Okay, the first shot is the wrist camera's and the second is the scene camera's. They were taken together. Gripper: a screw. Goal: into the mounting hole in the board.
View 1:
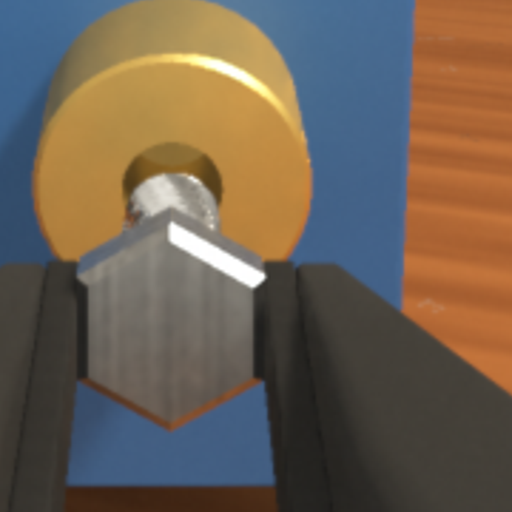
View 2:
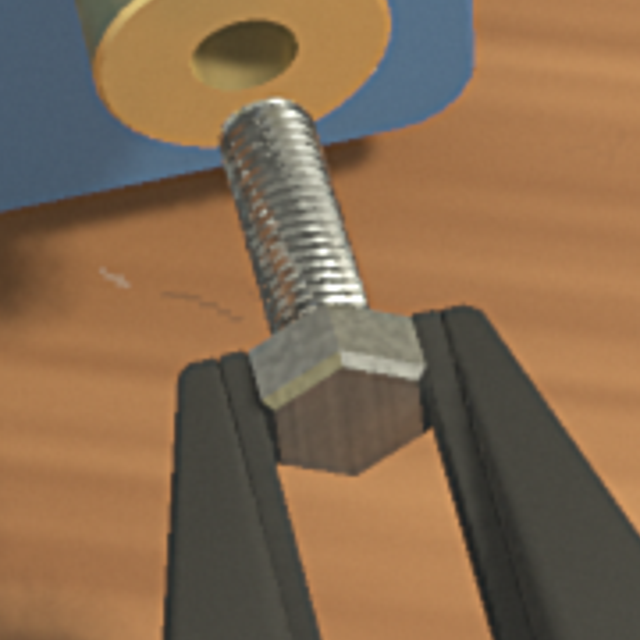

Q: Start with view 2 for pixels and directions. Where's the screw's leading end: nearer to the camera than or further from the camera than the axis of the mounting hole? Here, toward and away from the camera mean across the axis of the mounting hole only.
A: Nearer

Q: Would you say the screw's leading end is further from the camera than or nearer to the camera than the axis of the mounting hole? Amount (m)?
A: 0.0007 m nearer

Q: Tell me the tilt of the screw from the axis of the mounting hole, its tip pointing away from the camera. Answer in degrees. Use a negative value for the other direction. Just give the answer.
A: 8
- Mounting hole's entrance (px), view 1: (172, 190)
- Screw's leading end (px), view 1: (171, 217)
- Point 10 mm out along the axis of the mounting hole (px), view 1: (172, 249)
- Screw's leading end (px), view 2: (266, 131)
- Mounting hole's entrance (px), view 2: (244, 55)
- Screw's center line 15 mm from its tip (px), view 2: (317, 310)
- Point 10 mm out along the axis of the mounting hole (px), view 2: (279, 184)
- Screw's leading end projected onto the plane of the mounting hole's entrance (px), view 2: (243, 48)
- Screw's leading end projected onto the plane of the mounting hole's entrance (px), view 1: (171, 180)

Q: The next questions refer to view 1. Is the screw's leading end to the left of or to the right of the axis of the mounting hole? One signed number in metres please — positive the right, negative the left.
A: 0.0000
